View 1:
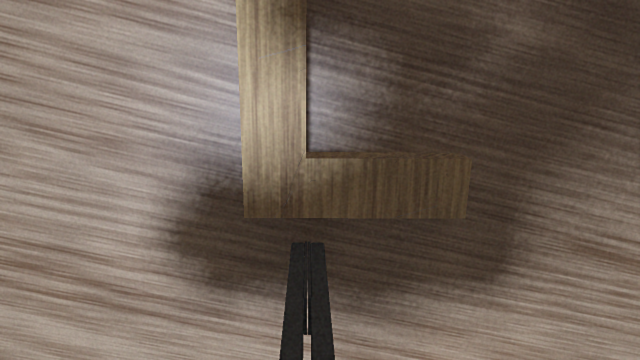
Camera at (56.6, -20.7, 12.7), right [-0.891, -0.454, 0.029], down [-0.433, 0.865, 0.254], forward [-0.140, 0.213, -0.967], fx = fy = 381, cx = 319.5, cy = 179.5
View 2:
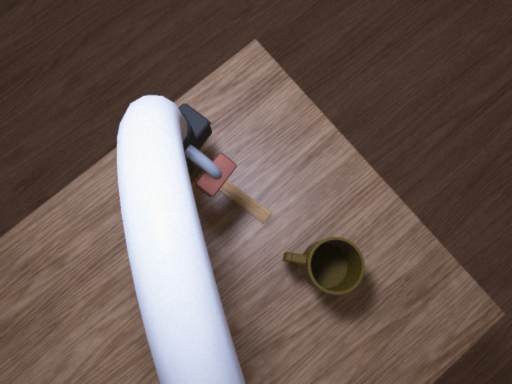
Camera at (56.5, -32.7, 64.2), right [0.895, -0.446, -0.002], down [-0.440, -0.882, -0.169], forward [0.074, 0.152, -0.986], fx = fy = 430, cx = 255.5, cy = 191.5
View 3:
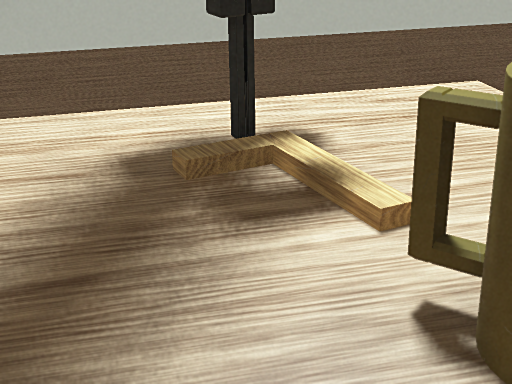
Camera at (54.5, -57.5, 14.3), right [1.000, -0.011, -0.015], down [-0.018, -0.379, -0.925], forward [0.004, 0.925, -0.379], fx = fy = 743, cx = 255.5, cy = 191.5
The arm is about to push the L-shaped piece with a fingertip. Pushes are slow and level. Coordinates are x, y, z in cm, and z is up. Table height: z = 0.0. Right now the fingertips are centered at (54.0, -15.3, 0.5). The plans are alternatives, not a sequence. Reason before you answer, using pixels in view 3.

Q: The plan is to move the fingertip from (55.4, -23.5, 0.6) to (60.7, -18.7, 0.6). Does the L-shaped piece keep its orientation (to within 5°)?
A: Center of mass: (293, 168)
Path: (269, 186) to (364, 152)
Looking along the push, its line passes 1.1 cm right of the center of mass.
Pushing on the right turns it counterclockwise.
Answer: No.

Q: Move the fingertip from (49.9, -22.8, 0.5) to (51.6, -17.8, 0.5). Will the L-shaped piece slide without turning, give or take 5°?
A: Center of mass: (293, 168)
Path: (160, 185) to (201, 152)
Looking along the push, its line passes 5.8 cm left of the center of mass.
Pushing on the left turns it clockwise.
Answer: No
